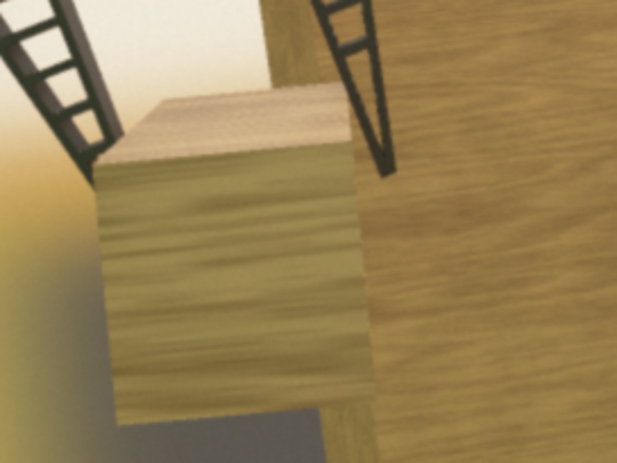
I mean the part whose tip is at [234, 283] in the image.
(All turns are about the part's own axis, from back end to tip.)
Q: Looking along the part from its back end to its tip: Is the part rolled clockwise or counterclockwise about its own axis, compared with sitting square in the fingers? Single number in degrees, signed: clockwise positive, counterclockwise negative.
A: -16
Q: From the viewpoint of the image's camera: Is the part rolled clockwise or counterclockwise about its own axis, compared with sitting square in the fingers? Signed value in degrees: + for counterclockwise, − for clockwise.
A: -16
